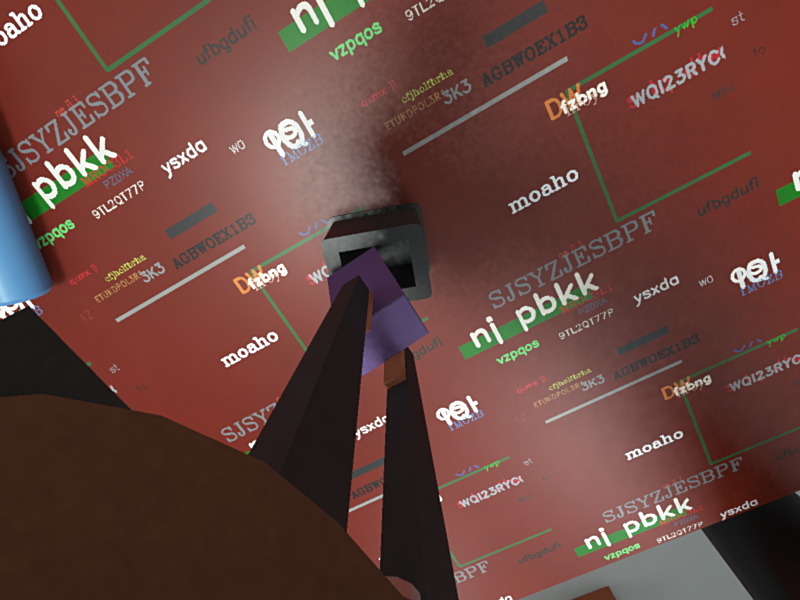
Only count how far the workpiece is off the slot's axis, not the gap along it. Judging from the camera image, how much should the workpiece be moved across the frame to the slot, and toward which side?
6.6 mm toward the right
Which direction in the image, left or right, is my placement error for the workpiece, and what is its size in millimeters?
Left, 6.6 mm
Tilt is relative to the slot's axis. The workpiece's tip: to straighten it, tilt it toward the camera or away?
Toward, by 4°.
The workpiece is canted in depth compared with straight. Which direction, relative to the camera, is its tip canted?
Away from the camera
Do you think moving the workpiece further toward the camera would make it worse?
No
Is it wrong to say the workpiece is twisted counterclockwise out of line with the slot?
No
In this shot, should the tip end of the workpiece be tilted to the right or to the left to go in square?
It should be tilted to the right.
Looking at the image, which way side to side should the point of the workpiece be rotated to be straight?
Right
